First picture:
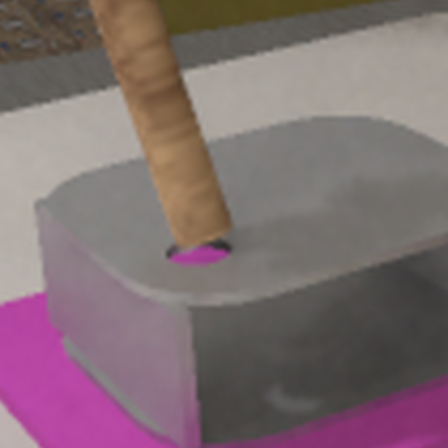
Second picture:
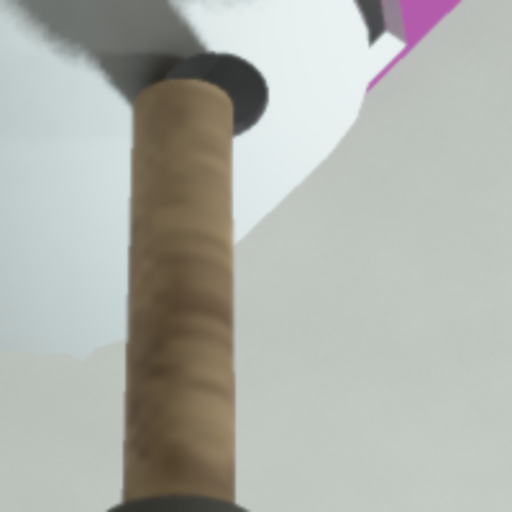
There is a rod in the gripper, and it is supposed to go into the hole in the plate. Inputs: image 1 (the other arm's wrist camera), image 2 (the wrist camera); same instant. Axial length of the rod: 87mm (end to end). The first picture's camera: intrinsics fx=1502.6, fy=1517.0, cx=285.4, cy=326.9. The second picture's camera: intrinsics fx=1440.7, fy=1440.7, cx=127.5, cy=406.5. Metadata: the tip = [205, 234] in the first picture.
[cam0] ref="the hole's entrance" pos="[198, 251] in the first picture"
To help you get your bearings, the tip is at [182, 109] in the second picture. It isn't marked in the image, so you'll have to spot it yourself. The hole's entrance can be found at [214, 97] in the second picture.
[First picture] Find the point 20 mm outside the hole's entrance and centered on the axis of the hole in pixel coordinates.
[190, 146]
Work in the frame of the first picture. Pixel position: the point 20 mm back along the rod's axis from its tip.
[169, 132]
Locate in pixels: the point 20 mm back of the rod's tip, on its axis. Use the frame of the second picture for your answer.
[180, 266]
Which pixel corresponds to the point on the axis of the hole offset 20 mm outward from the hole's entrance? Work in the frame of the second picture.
[216, 217]
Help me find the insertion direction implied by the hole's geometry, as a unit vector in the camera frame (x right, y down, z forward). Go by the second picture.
[0.03, -0.76, 0.65]
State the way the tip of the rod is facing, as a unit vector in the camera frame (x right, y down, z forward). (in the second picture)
[0.02, -0.91, 0.41]
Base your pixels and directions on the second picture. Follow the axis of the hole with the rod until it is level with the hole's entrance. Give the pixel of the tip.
[182, 100]
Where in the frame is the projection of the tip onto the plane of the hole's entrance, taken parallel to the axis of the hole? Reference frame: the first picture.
[205, 243]
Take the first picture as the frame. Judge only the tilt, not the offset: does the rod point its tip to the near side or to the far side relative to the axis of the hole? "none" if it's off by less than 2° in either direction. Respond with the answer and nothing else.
Near side
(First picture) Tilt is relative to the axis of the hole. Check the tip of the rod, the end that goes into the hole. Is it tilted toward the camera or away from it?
Toward the camera
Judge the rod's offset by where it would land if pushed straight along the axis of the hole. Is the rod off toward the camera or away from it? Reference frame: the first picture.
away
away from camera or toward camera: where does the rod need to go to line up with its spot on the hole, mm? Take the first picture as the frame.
toward camera, 3.3 mm
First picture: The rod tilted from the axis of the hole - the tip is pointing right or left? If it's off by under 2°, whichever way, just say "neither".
Right
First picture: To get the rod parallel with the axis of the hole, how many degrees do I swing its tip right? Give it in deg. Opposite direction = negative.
-14
